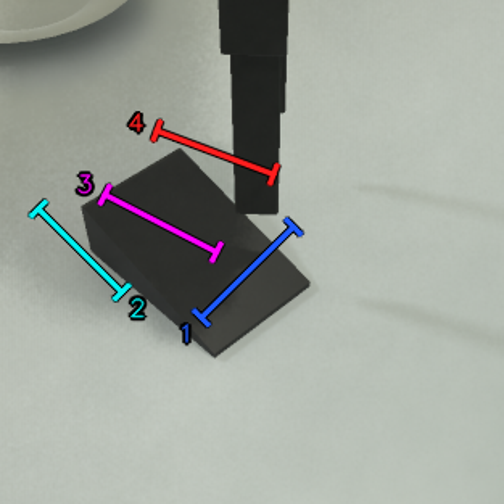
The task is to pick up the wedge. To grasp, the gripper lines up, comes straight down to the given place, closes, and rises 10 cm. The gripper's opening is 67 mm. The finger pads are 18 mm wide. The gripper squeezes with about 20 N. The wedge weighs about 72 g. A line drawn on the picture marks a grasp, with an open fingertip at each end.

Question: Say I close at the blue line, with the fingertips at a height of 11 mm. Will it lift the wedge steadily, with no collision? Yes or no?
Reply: No
